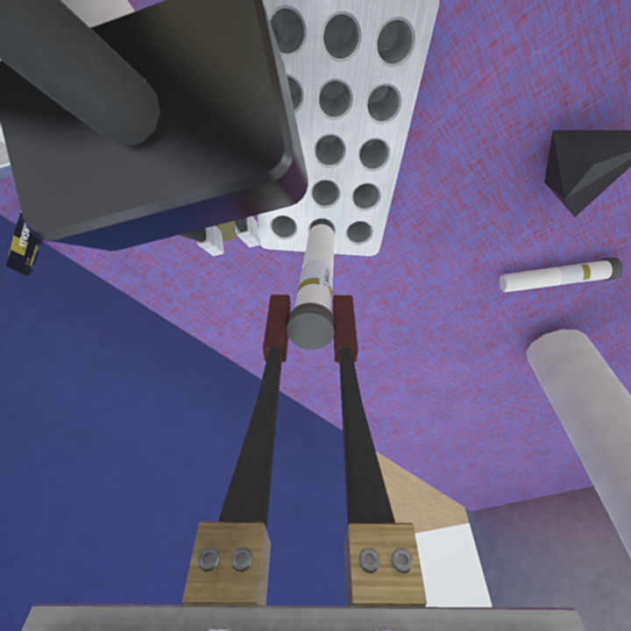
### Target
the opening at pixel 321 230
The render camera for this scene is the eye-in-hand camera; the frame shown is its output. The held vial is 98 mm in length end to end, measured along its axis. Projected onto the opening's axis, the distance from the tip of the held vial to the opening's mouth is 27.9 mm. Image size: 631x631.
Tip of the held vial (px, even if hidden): [321, 236]
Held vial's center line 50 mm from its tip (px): [316, 275]
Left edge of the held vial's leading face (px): [309, 236]
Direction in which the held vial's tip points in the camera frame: [0.06, -0.60, 0.80]
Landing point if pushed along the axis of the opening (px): [321, 215]
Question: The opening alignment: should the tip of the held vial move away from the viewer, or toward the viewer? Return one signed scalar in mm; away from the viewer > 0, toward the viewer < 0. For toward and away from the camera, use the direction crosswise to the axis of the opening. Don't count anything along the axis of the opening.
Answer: 12
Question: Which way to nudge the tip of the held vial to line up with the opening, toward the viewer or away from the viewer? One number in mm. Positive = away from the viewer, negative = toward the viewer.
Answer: 12
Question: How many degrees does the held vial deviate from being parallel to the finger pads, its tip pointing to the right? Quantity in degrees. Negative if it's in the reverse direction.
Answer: 3
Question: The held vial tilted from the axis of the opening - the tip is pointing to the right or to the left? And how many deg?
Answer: Right, 3°
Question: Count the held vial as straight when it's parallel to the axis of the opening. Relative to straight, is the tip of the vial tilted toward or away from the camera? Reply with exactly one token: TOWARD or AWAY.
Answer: AWAY
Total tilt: 8°
